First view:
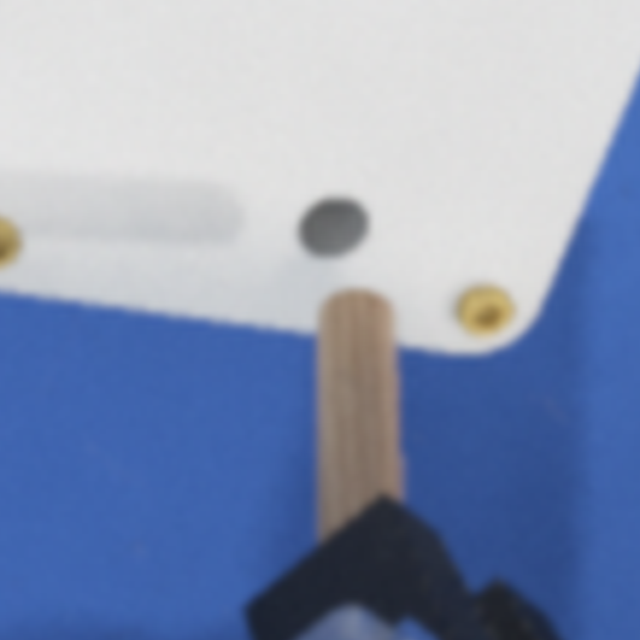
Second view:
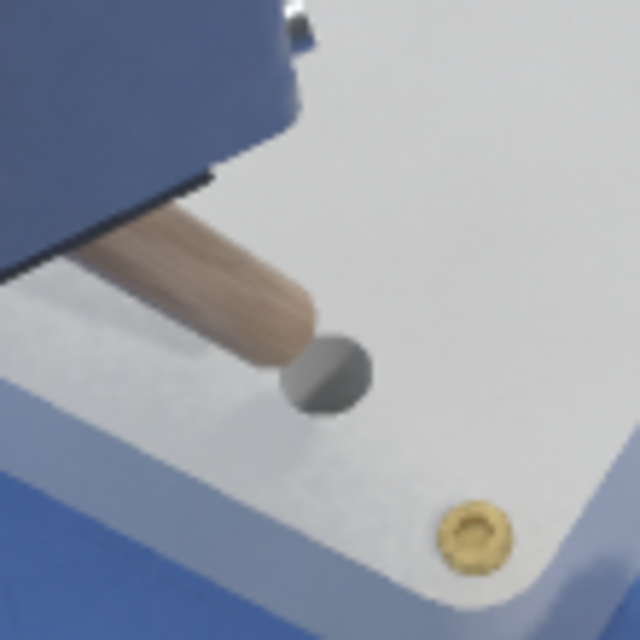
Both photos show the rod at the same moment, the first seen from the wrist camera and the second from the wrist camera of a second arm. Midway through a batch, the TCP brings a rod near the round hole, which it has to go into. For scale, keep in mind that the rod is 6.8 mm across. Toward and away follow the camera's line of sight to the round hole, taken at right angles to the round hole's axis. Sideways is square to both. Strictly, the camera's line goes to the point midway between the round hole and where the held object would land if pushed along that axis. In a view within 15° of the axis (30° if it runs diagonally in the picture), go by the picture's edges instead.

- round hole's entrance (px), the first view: (333, 227)
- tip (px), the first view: (356, 310)
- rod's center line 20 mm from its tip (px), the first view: (358, 479)
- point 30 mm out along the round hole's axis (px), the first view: (439, 399)
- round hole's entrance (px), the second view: (326, 374)
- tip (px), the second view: (276, 325)
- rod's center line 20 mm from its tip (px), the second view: (125, 233)
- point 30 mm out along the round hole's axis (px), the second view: (254, 154)
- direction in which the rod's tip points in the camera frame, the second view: [0.32, 0.21, 0.93]
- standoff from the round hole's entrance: 11.4 mm
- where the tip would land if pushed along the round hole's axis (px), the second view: (302, 400)
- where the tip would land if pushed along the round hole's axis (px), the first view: (321, 250)
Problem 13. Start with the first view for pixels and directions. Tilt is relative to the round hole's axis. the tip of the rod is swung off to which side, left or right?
right
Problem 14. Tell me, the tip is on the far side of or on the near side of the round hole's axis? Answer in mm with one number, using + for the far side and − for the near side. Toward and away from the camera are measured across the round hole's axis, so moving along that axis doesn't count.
+1.7
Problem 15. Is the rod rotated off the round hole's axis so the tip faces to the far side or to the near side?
near side
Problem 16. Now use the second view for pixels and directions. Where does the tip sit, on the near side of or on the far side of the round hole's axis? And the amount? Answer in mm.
near side, 1.5 mm
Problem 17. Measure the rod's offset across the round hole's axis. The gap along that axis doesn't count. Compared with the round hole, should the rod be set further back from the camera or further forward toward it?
Further back
